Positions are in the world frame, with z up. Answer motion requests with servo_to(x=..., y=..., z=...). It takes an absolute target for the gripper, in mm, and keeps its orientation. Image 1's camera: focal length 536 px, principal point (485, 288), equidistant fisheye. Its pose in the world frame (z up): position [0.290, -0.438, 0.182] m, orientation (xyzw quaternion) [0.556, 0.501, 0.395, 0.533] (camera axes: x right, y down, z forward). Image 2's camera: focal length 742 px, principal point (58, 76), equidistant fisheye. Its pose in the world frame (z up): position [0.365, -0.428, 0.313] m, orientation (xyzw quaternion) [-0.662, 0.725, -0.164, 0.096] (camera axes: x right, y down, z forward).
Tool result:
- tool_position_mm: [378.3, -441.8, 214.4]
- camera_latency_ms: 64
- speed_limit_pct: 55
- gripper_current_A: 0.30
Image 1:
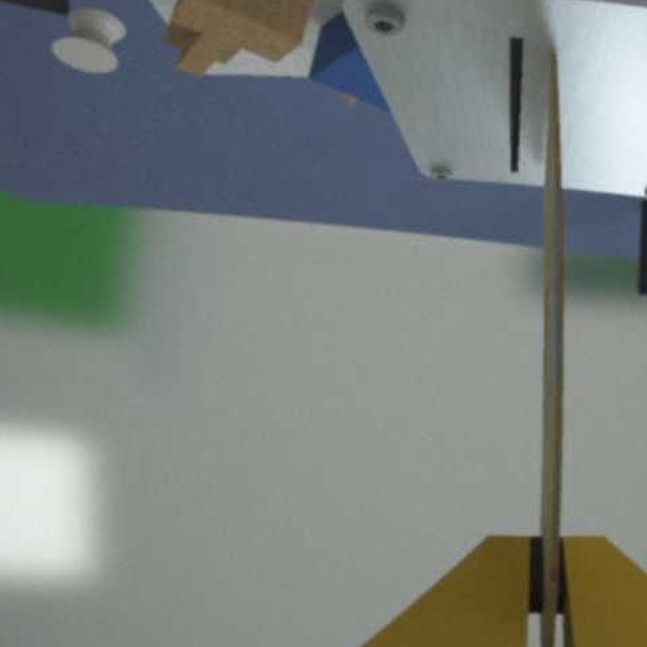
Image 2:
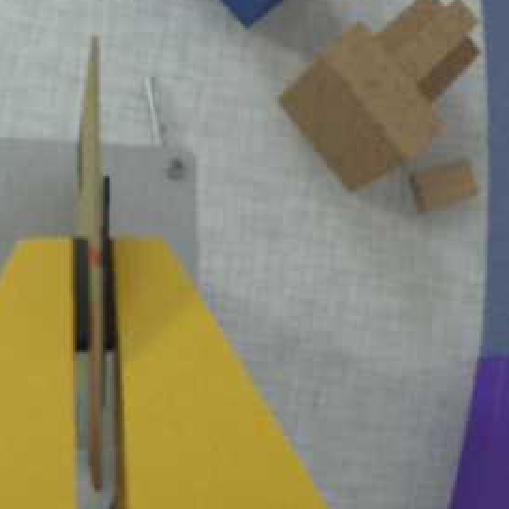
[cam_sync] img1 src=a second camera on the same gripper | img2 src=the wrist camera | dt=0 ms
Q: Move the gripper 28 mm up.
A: servo_to(x=378.3, y=-441.8, z=242.4)
